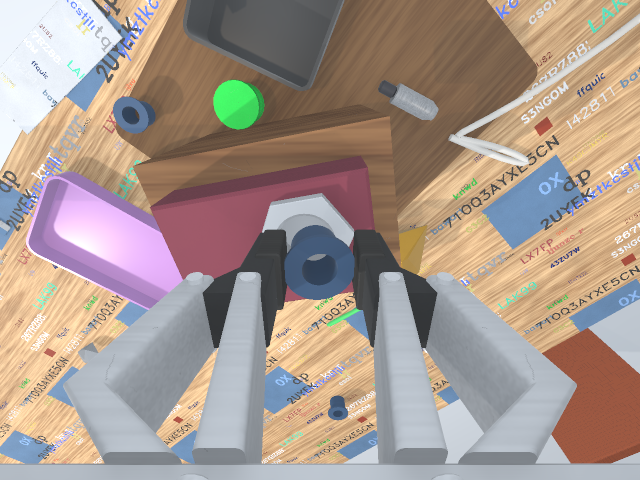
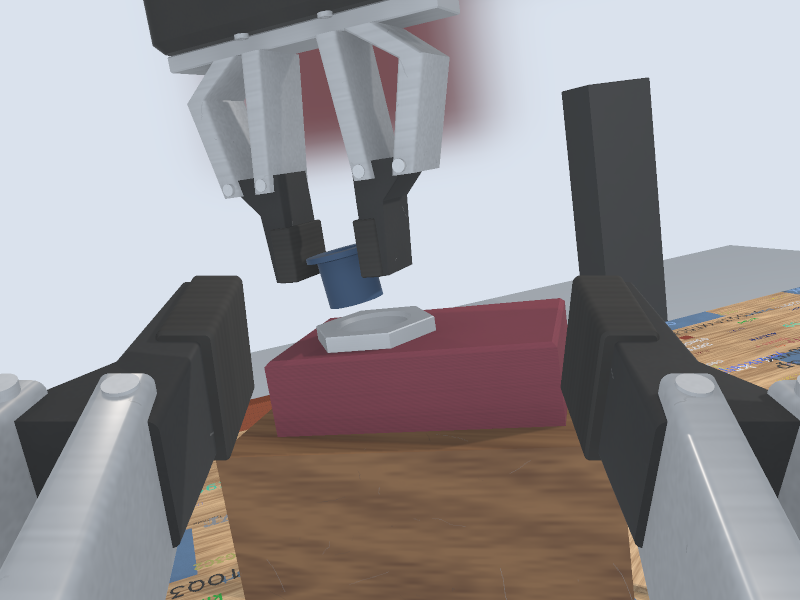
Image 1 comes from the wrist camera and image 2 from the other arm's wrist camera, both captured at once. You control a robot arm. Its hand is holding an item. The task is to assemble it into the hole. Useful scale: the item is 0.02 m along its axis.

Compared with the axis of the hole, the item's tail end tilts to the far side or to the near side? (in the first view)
near side
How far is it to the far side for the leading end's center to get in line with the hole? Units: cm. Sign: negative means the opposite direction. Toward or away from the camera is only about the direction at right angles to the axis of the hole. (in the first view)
0.26
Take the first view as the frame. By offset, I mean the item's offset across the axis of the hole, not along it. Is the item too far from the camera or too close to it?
Too close to the camera, by 2.6 mm.
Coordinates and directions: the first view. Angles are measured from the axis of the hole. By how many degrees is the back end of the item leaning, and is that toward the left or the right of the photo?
7°, toward the right.
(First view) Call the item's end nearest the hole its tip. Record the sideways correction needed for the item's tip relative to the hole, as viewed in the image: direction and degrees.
Right, 7°
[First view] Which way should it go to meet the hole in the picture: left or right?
Left
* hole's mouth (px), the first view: x=305, y=242
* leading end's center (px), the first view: x=314, y=246
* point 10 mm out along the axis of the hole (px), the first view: x=304, y=252
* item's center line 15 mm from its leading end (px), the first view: x=318, y=263
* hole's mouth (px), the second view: x=373, y=320
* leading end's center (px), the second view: x=356, y=300
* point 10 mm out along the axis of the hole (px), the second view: x=369, y=295
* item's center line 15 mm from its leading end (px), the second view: x=345, y=262
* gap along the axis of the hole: 0.86 cm
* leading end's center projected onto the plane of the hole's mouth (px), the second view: x=360, y=322
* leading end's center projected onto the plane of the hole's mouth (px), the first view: x=314, y=238
